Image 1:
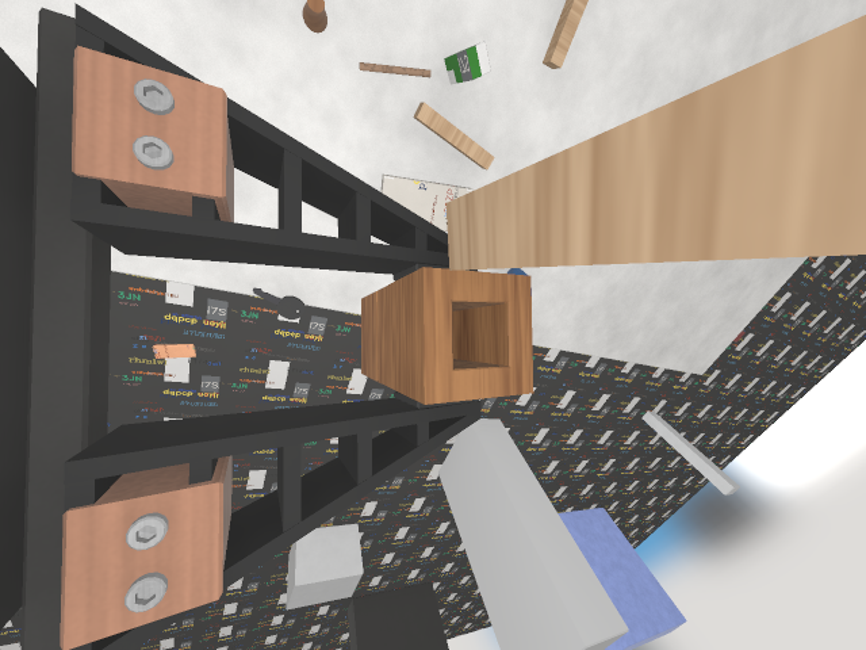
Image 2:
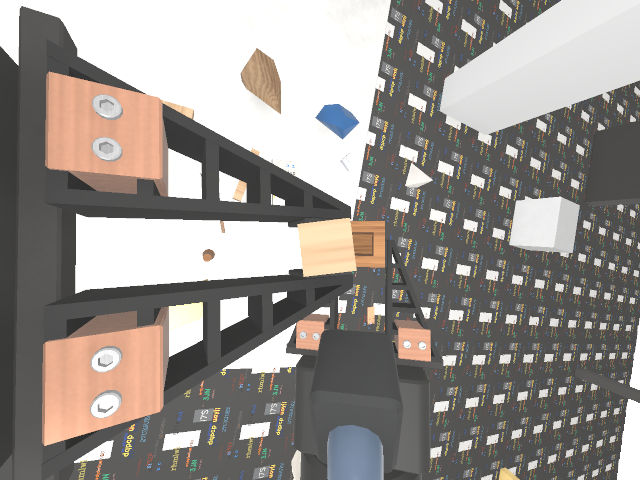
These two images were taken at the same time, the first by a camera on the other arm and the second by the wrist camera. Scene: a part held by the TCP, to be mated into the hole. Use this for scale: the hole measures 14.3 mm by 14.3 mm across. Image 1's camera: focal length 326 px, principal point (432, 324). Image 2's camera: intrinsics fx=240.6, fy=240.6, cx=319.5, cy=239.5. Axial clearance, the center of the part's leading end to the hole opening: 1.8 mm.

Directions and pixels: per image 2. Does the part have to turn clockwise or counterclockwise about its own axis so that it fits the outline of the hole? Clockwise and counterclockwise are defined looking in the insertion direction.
clockwise

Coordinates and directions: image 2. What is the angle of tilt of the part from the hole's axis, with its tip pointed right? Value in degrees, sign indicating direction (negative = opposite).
-10

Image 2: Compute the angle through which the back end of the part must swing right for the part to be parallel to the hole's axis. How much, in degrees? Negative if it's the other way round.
-10

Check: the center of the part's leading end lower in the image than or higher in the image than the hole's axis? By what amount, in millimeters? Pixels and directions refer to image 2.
lower, 2.1 mm

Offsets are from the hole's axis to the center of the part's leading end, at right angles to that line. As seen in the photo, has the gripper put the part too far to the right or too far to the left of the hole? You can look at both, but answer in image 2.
It has put it too far to the left.

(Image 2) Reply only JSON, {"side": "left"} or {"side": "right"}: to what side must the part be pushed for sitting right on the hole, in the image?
{"side": "right"}

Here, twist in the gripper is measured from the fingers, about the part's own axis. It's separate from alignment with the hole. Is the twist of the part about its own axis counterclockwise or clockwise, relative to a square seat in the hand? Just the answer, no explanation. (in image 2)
counterclockwise
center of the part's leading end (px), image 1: (475, 236)
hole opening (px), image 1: (482, 334)
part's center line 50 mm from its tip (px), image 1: (843, 160)
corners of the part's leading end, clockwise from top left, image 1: (446, 203), (500, 204), (502, 266), (449, 270)
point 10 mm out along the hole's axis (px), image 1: (511, 334)
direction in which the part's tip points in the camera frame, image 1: [-0.42, -0.13, 0.90]
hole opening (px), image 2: (361, 243)
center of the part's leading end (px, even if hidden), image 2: (326, 247)
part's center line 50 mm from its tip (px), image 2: (326, 247)
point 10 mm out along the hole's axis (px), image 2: (360, 243)
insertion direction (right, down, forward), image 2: [0.19, 0.02, 0.98]
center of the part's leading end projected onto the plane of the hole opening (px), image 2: (326, 247)
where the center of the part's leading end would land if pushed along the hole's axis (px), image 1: (471, 239)

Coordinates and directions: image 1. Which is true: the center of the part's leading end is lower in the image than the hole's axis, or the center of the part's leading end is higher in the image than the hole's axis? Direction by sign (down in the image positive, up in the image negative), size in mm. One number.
-20.6

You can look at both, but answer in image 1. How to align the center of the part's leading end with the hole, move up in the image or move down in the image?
down
